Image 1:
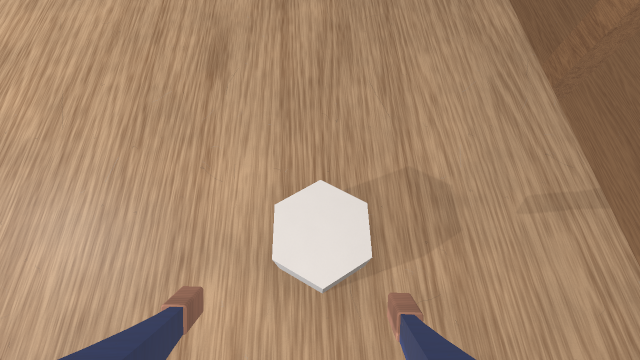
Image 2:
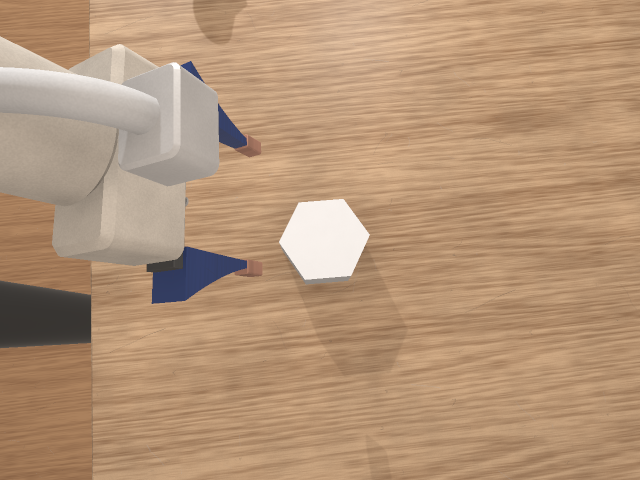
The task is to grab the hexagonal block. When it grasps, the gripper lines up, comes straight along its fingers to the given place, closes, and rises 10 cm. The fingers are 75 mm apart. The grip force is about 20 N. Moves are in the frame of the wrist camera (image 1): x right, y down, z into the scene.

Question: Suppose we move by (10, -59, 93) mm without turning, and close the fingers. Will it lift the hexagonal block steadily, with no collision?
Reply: No

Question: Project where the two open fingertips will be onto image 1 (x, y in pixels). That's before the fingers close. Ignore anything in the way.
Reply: (268, 166) and (372, 168)

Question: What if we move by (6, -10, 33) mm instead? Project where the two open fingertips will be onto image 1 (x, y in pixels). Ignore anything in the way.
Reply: (240, 255) and (384, 259)

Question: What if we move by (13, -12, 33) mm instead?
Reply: (254, 250) and (397, 254)

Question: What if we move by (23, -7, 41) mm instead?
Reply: (275, 255) and (412, 260)

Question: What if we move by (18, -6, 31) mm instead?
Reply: (263, 263) and (409, 267)

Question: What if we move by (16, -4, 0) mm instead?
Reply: (243, 289) and (426, 295)

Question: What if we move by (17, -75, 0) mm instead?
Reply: (246, 116) and (429, 121)

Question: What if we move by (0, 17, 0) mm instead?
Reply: (204, 341) and (388, 347)

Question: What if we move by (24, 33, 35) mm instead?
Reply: (275, 334) and (417, 339)
